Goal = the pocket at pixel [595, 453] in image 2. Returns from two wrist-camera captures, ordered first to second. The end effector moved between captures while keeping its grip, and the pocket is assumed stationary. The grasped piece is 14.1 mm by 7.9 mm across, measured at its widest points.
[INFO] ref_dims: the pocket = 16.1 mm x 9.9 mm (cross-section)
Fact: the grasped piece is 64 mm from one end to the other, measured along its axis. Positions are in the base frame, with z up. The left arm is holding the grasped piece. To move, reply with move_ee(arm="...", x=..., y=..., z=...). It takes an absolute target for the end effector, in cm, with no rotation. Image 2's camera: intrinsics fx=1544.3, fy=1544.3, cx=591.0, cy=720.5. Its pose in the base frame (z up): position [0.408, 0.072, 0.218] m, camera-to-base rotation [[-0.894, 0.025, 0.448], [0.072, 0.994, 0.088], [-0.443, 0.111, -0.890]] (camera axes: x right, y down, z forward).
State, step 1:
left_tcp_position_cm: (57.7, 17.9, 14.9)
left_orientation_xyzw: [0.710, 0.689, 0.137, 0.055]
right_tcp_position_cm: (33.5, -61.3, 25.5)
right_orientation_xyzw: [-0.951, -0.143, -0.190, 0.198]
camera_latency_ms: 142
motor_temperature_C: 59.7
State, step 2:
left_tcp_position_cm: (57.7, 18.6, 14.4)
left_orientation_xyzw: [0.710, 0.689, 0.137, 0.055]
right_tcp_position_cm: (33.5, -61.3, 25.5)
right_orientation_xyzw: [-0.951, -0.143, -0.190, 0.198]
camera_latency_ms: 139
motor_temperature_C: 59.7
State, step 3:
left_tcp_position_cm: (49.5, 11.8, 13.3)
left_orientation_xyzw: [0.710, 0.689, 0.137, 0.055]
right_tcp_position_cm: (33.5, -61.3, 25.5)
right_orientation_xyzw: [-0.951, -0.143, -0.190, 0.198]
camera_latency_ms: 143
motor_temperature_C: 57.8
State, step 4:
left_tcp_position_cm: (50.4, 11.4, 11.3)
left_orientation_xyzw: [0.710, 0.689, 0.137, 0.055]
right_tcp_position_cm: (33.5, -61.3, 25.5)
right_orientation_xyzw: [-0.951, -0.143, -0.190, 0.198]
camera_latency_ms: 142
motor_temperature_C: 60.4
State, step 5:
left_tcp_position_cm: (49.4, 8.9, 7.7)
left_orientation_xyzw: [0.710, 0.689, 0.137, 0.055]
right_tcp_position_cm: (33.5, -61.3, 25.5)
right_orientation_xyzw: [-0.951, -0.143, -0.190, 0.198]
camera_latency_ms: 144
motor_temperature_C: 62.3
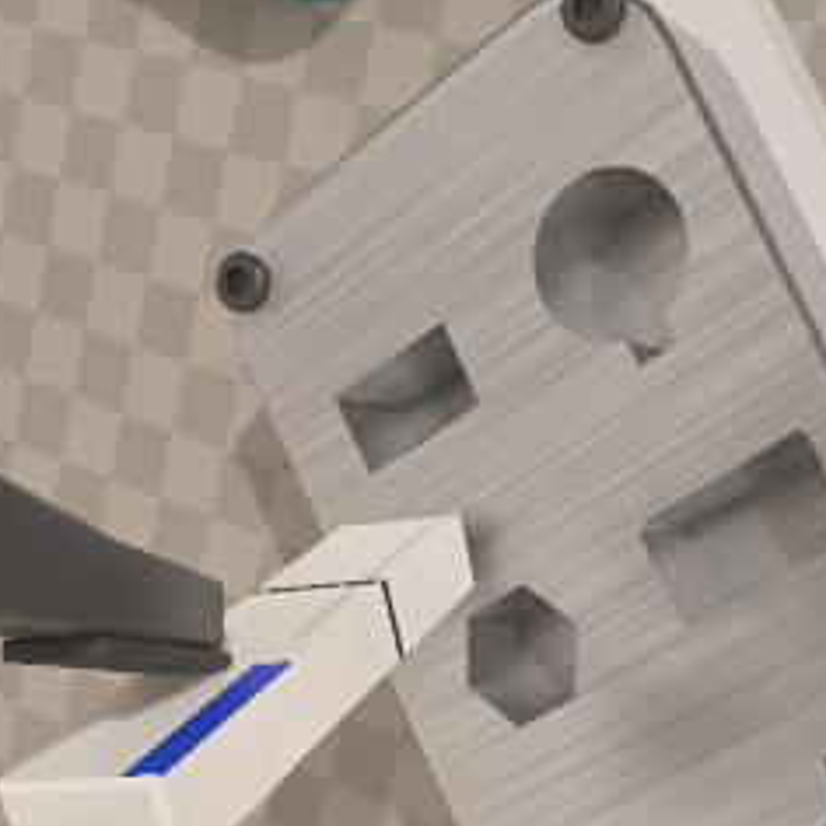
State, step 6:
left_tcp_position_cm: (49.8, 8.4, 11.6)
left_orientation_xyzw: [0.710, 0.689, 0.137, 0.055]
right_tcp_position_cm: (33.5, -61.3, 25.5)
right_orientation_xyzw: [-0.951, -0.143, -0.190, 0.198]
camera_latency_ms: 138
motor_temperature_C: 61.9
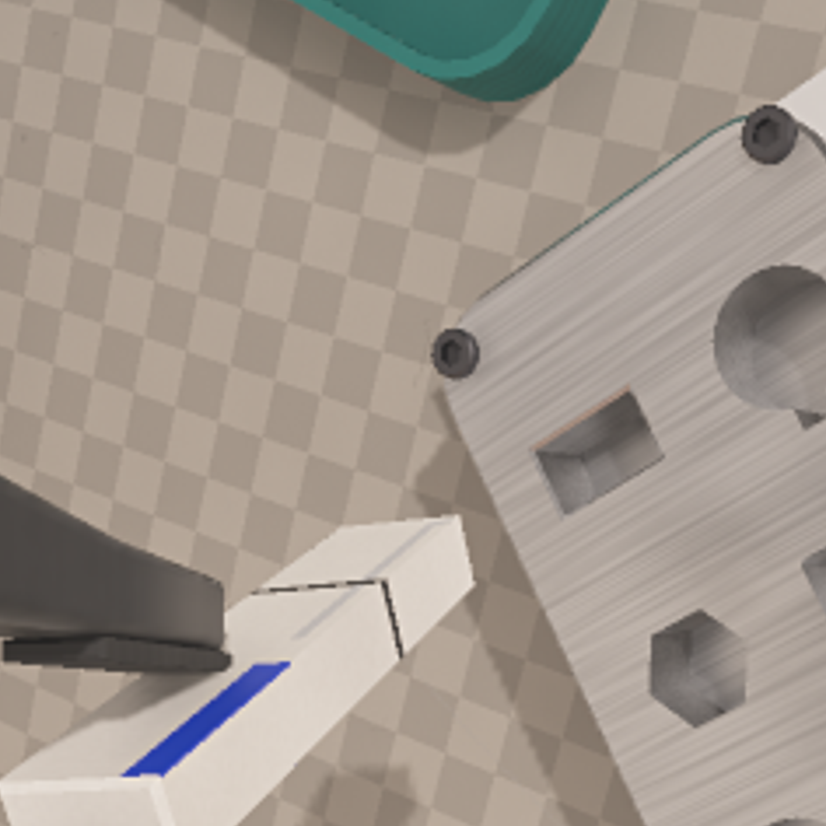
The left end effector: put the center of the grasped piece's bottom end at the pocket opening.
move_ee(arm="left", x=49.5, y=7.2, z=7.3)
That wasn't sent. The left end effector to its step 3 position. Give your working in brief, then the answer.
Now at (49.8, 8.4, 11.6)
Move by (-0.3, 3.4, 1.7)
x: 49.8 - 0.3 = 49.5
y: 8.4 + 3.4 = 11.8
z: 11.6 + 1.7 = 13.3
Answer: move_ee(arm="left", x=49.5, y=11.8, z=13.3)
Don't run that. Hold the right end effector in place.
move_ee(arm="right", x=33.5, y=-61.3, z=25.5)
